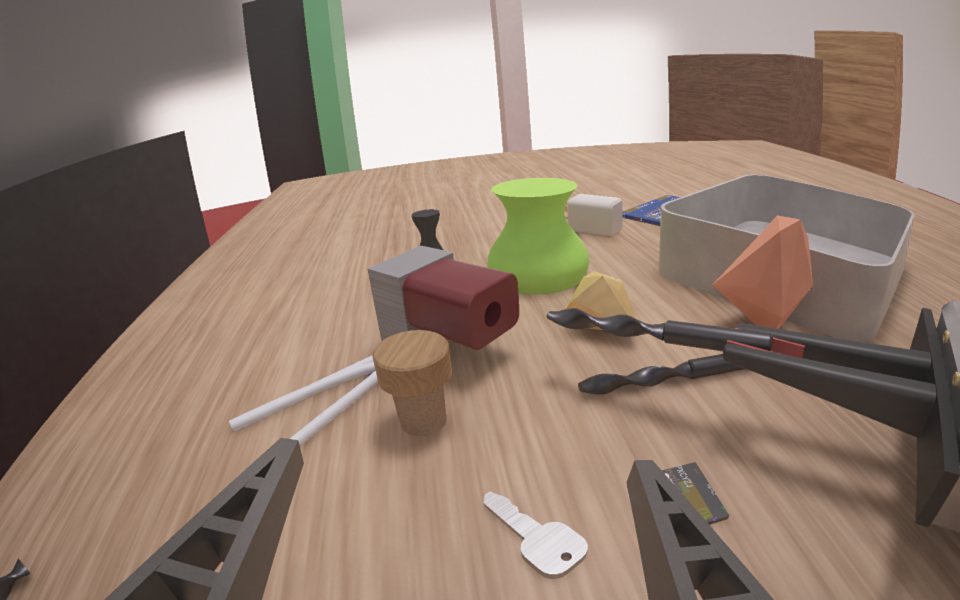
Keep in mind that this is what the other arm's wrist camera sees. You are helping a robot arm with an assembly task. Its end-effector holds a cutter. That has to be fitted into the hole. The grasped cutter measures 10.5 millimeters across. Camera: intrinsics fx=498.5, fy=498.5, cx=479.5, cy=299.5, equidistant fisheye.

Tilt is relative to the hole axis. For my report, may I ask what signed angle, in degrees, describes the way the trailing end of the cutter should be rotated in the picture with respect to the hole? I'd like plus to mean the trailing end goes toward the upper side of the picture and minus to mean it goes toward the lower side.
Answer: -6.7°
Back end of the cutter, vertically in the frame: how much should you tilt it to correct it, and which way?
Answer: 6.7°, down
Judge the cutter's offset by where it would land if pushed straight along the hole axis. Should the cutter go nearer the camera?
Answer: Yes
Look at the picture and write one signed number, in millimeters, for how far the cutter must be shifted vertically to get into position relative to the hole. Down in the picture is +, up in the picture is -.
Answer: +8 mm
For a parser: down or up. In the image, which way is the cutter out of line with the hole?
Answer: up
